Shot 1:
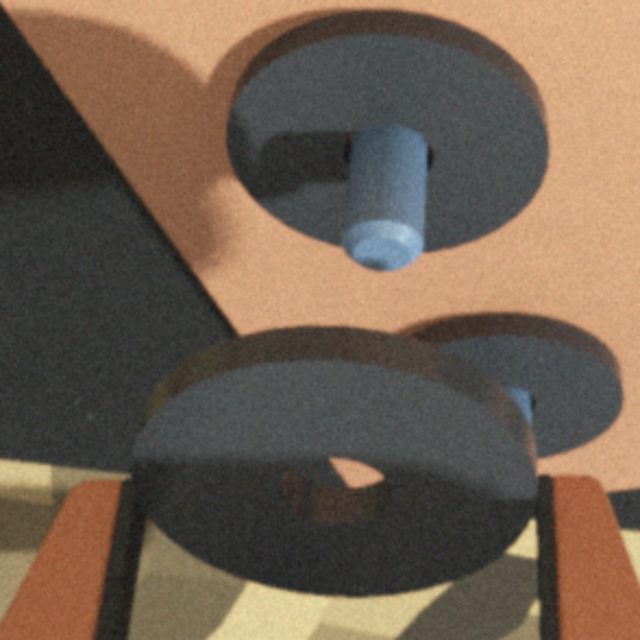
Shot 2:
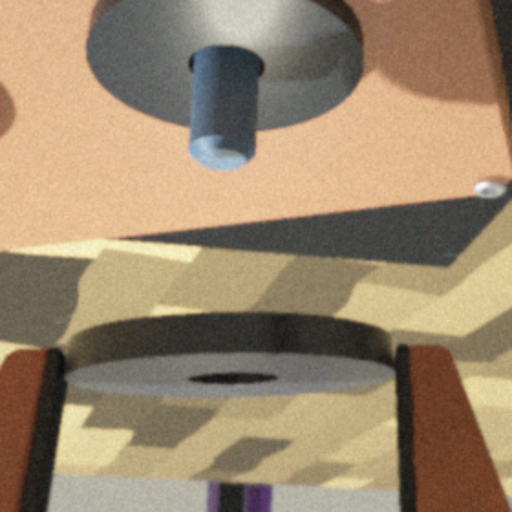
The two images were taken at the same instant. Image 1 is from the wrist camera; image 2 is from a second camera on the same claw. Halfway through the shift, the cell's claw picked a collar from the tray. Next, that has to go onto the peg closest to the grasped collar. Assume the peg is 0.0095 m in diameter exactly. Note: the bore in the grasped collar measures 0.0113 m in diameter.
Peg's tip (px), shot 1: (382, 255)
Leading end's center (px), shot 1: (340, 455)
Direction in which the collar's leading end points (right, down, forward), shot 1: [0.00, -0.67, 0.74]
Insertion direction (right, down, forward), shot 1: [-0.01, -0.77, 0.64]
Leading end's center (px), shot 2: (233, 342)
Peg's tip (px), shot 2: (221, 160)
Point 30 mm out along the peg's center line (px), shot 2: (209, 374)
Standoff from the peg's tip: 26 mm
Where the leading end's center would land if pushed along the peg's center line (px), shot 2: (241, 159)
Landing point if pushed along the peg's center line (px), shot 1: (358, 255)
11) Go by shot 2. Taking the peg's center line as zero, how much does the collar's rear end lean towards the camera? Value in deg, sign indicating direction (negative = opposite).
-8
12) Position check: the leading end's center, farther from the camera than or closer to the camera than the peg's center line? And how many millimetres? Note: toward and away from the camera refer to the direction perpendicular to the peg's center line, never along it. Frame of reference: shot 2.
0 mm
